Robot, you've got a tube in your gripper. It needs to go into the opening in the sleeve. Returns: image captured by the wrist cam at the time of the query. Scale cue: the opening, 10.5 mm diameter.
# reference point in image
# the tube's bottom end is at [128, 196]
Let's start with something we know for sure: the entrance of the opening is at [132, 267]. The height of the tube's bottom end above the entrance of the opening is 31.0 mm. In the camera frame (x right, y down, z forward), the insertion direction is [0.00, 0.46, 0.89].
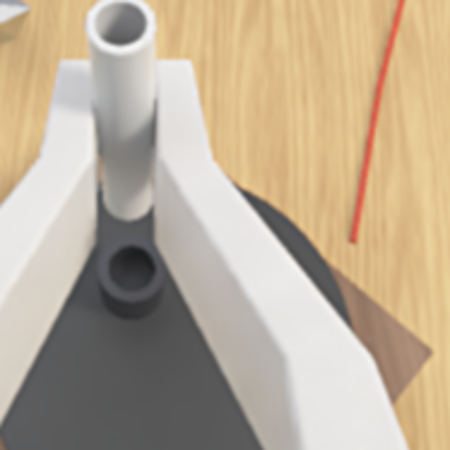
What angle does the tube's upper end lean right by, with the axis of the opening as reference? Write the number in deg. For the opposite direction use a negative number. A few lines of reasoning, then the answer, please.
Lower end at [128, 196]
50 mm back along its center line: [123, 79]
If it were straight, that would be at [129, 86]
The difference has a component of 6.2 px left
At about 6.33 px/mm, that's 6.2 / 6.33 = 1.0 mm
Its upper end leans asin(1.0 / 50) = 1° that way, so its lower end points right
Answer: -1
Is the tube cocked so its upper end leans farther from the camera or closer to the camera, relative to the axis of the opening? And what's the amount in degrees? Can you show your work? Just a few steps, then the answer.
If it were straight, the tube would be seen about 20° from end-on
It's seen about 22° from end-on
Its upper end leans 22 - 20 = 2° farther from the camera, so its lower end points closer to the camera
Answer: 2° farther
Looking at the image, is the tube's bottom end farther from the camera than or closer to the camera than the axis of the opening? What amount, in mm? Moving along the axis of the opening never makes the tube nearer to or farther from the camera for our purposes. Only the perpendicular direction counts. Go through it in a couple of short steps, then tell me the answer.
Lower end at [128, 196], opening at [132, 267]
Gap along the axis ≈ 31.0 mm
Pushed straight in, it lands at [127, 242]
Its miss has a component of 24.7 px farther from the camera
Scale that way ≈ 4.19 px/mm
Offset = 24.7 / 4.19 = 5.9 mm
Answer: 5.9 mm farther
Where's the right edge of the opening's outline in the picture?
[154, 267]
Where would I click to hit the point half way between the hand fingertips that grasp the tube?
[125, 104]
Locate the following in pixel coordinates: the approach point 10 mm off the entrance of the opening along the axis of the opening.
[132, 254]
